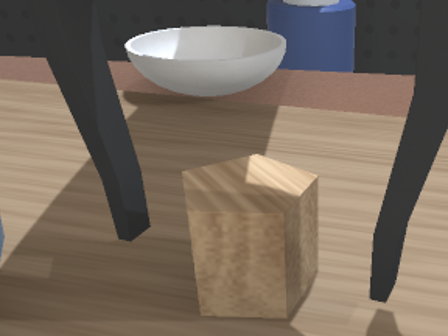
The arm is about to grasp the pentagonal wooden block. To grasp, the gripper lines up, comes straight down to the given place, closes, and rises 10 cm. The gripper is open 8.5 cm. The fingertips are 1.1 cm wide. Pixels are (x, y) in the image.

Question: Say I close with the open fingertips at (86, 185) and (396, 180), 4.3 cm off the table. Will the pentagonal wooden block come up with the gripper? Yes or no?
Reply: No
